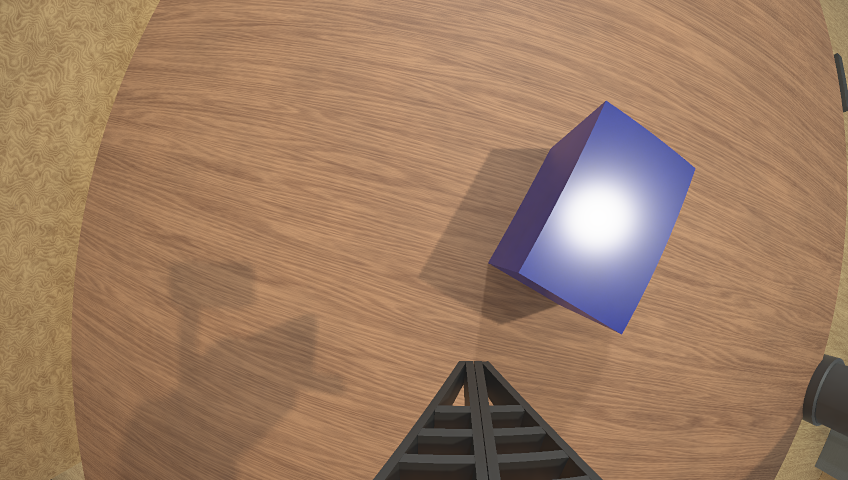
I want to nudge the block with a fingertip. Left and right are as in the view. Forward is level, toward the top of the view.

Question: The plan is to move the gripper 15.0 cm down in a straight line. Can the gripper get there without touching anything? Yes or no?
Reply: Yes
